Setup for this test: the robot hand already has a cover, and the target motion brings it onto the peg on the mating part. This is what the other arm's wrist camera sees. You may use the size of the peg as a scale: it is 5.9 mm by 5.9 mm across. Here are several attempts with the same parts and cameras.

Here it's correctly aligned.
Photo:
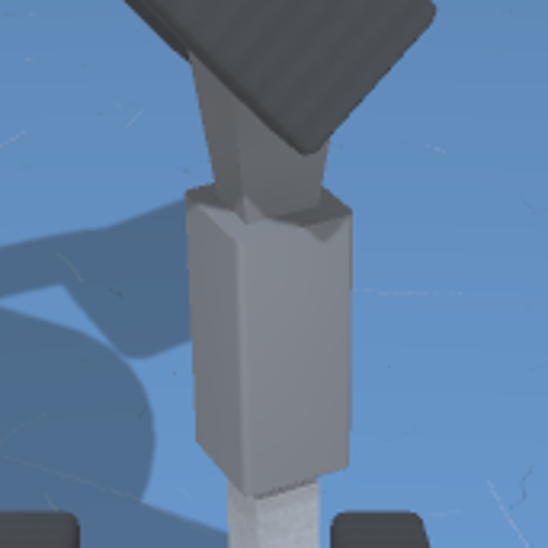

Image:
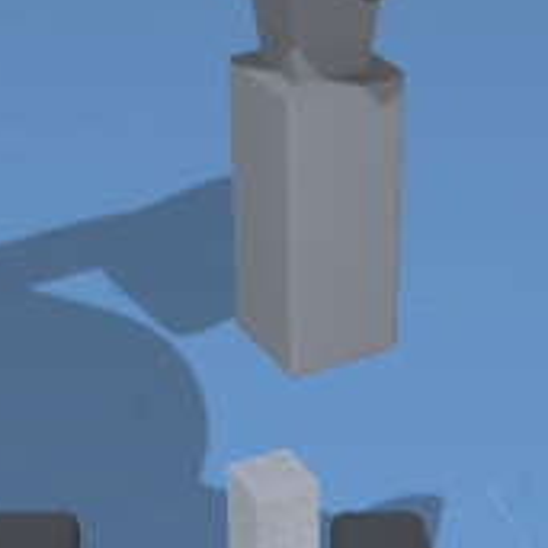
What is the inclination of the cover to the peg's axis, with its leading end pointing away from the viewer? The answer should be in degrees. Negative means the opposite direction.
0
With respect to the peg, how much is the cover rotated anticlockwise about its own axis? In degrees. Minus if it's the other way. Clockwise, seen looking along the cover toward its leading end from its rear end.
2
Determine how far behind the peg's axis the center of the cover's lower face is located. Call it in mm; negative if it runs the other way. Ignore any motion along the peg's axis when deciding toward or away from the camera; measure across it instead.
2.4

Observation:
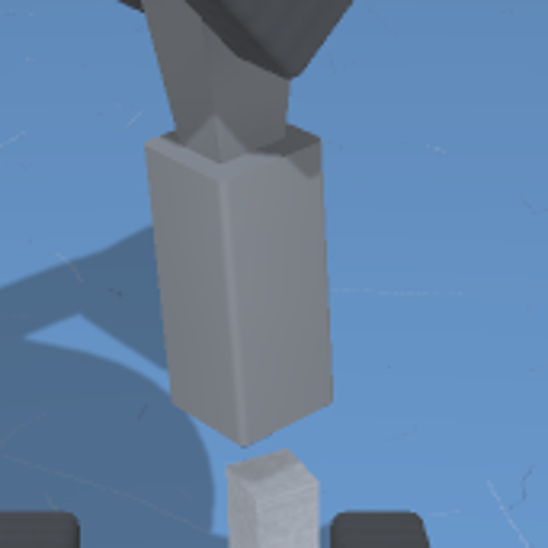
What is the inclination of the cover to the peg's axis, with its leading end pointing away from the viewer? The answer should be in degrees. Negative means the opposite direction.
0
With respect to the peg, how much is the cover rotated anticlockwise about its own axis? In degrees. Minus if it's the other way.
13
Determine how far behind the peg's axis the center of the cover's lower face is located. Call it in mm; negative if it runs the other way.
0.4
